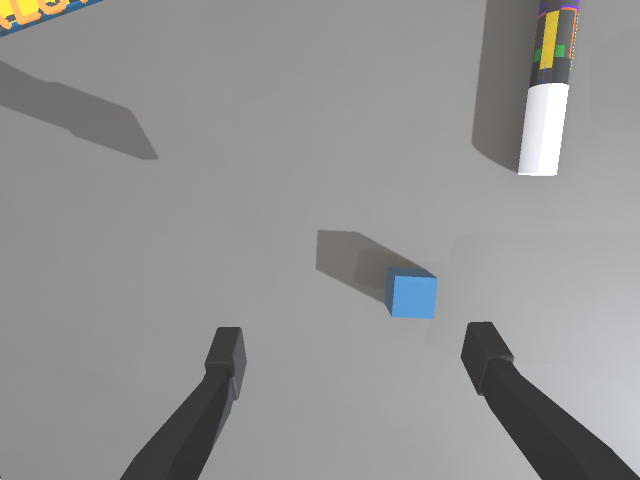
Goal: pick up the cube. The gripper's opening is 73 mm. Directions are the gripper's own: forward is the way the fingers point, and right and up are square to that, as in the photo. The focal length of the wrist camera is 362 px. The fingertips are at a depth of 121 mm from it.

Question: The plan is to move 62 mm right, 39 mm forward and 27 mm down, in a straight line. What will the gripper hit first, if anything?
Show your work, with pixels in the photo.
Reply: Path of the gripper's tip: (353, 342) to (479, 323)
Height above the table: 72 mm to 26 mm
Nothing is in the way.
Answer: Nothing
